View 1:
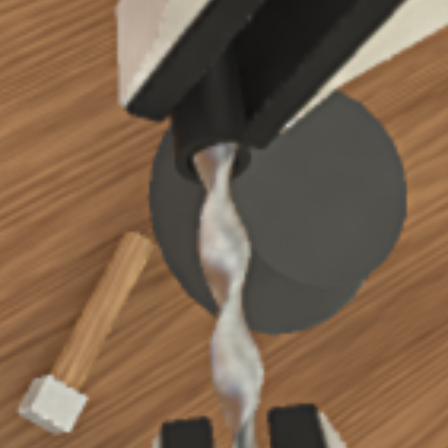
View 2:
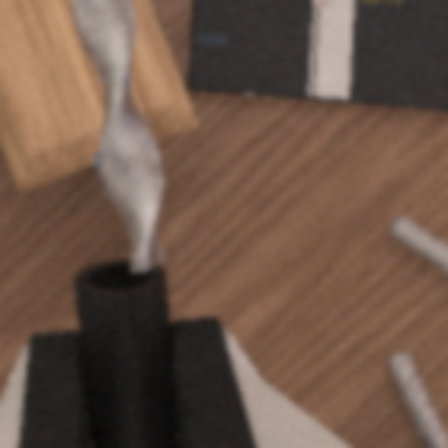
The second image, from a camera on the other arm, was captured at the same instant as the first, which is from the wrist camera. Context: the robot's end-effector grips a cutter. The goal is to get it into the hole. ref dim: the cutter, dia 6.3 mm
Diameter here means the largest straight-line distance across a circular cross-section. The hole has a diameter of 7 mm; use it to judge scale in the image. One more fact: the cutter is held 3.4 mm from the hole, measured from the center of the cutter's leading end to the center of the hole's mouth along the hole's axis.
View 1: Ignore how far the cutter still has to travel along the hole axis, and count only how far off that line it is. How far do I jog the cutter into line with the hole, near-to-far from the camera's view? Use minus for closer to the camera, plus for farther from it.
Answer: +6 mm
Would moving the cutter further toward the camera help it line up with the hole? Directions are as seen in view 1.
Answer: No
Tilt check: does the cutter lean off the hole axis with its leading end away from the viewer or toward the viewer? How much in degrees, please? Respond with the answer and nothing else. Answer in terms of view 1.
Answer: 11° toward
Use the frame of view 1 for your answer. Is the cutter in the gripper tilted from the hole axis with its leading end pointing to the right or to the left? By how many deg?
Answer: 1° right
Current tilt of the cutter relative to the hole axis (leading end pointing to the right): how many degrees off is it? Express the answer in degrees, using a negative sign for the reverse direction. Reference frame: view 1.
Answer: 1
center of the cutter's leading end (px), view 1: (214, 151)
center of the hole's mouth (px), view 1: (213, 161)
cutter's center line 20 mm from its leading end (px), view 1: (229, 298)
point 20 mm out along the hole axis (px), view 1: (228, 287)
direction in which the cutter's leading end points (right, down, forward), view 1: [-0.11, -0.92, 0.38]
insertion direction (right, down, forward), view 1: [-0.13, -0.82, 0.56]
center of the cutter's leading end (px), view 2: (148, 264)
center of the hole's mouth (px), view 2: (120, 276)
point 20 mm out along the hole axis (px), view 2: (103, 99)
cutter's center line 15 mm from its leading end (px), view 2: (123, 123)
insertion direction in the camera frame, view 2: [0.08, 0.95, 0.31]
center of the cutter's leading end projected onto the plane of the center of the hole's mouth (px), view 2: (151, 294)
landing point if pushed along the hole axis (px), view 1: (211, 131)
